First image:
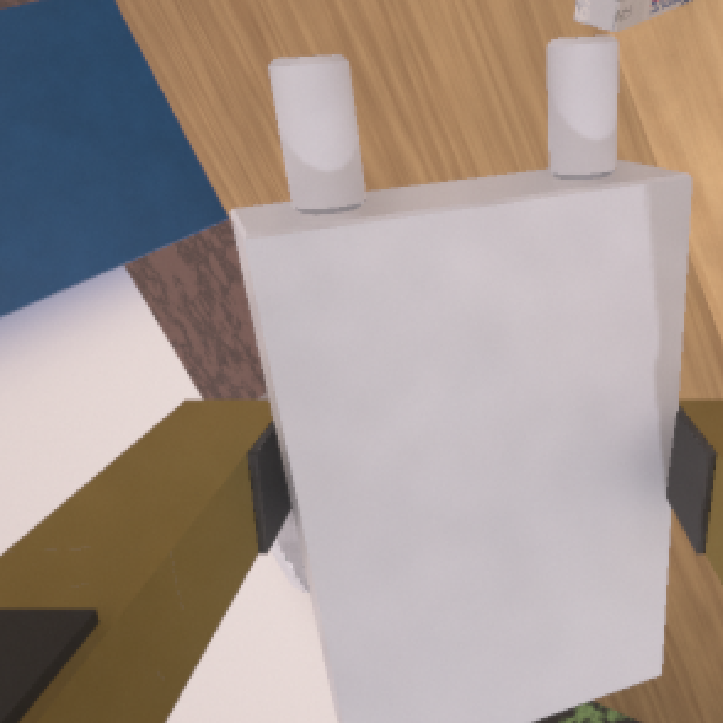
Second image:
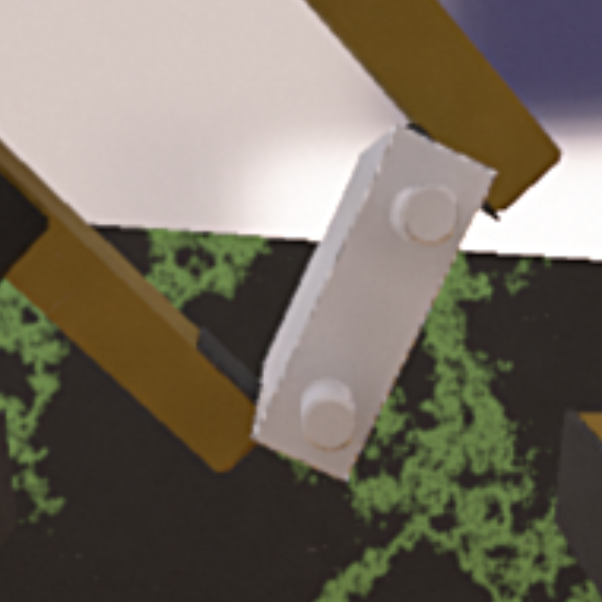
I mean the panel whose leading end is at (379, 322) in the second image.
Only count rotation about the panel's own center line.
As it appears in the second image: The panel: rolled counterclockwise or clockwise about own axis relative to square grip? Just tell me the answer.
Counterclockwise

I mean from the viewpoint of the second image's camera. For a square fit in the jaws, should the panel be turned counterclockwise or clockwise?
Clockwise

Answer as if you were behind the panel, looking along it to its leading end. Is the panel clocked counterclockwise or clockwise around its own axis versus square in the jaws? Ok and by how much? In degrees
Clockwise, 21.3 degrees

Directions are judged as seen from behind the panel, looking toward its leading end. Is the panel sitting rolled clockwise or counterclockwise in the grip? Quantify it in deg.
Clockwise, 21.3 degrees
